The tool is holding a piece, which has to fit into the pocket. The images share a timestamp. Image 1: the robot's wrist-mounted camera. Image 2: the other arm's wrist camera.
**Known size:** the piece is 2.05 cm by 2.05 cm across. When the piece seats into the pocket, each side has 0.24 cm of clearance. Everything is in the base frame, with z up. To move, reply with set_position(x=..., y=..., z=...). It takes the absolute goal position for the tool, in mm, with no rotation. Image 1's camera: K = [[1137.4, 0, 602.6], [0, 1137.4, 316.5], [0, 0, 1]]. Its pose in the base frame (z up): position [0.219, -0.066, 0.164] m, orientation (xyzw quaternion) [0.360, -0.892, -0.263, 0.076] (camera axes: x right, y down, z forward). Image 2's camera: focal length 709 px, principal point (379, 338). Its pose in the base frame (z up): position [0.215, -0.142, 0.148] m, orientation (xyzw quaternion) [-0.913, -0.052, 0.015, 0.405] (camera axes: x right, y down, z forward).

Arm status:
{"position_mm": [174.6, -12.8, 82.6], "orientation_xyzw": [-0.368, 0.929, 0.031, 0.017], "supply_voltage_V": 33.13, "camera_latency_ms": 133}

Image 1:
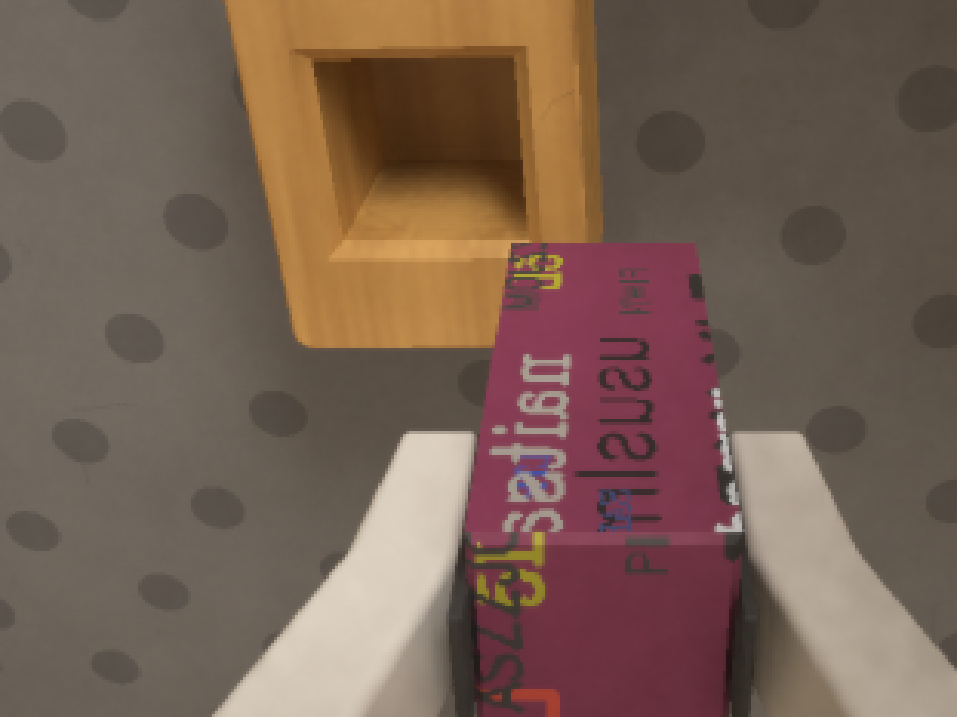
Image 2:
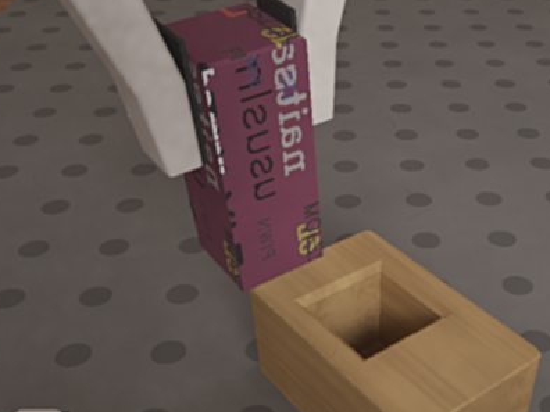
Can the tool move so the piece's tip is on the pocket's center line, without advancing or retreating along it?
set_position(x=199.6, y=-4.0, z=82.6)
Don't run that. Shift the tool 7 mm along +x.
set_position(x=181.6, y=-12.8, z=82.6)
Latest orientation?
[-0.368, 0.929, 0.031, 0.017]
